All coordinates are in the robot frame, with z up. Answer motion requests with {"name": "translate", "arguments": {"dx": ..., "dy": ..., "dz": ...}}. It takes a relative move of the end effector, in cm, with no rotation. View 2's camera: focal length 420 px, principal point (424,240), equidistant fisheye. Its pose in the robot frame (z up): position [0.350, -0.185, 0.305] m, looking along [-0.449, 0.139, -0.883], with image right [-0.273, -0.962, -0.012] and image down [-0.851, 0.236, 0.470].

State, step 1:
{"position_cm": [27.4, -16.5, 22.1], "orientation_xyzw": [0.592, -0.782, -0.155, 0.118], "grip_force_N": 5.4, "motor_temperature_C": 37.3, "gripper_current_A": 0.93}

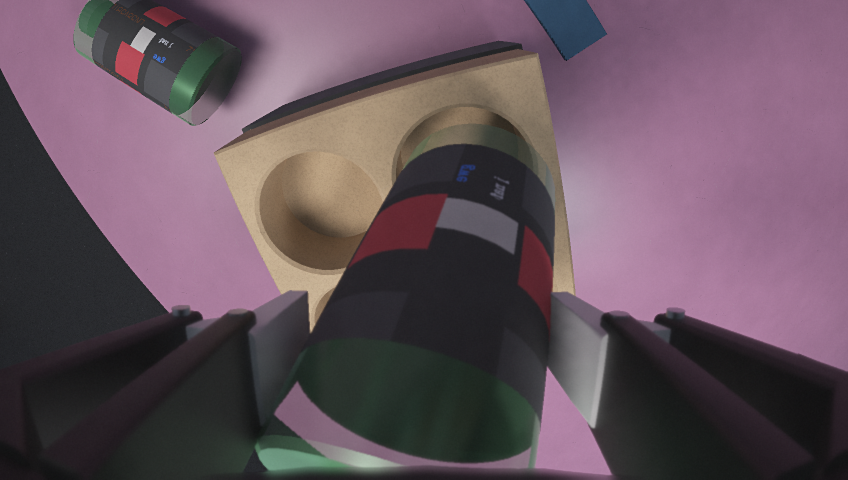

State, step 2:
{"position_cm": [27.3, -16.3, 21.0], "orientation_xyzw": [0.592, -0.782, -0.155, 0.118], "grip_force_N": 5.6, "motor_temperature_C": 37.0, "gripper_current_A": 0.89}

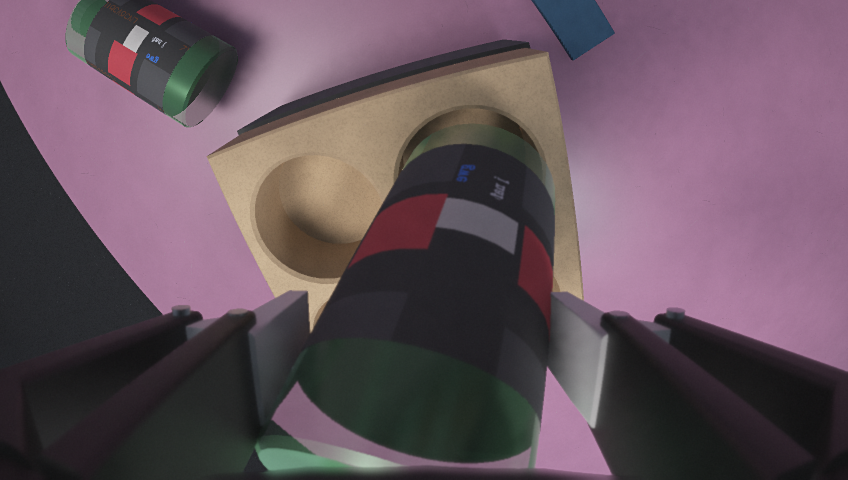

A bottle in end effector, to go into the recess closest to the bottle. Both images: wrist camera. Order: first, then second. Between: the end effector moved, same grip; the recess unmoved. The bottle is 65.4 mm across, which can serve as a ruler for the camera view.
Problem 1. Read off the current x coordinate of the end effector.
27.3
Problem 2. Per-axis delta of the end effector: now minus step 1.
[-0.1, 0.2, -1.1]
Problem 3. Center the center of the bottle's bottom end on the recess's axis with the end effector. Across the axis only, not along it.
{"name": "translate", "arguments": {"dx": 0.0, "dy": 0.2, "dz": 0.0}}
